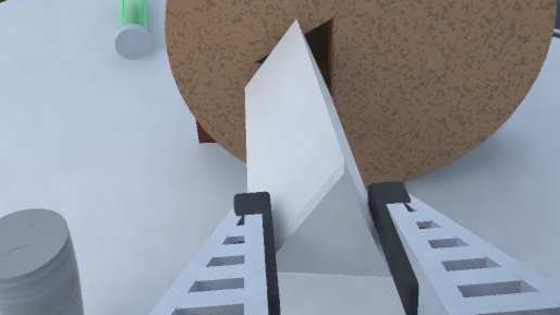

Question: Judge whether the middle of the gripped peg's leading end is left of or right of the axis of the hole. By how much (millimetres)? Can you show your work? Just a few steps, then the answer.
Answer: Tip at (290, 66), hole at (307, 60)
Gap along the axis ≈ 3.2 mm
Pushed straight in, it lands at (290, 62)
Its miss has a component of 17.3 px left
Scale that way ≈ 2.78 px/mm
Offset = 17.3 / 2.78 = 6.2 mm
Answer: left, 6.2 mm

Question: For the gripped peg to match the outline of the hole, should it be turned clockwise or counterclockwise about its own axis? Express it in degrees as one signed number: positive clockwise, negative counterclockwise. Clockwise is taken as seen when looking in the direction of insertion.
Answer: +21

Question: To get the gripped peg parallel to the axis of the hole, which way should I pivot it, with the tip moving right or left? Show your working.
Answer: Tip at (290, 66)
50 mm back along its center line: (304, 125)
If it were straight, that would be at (293, 151)
The difference has a component of 12.3 px right
At about 3.52 px/mm, that's 12.3 / 3.52 = 3.5 mm
Its rear end leans asin(3.5 / 50) = 4° that way, so its tip points left
Answer: right

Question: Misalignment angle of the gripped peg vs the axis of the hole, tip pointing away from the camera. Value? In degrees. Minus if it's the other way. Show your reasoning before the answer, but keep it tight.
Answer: If it were straight, the gripped peg would be seen about 29° from end-on
It's seen about 20° from end-on
Its rear end leans 29 - 20 = 9° toward the camera, so its tip points away from the camera
Answer: +9

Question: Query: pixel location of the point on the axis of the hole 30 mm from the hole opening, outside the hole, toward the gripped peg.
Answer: (311, 106)

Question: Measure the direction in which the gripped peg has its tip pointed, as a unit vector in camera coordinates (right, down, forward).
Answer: [-0.06, -0.40, 0.92]
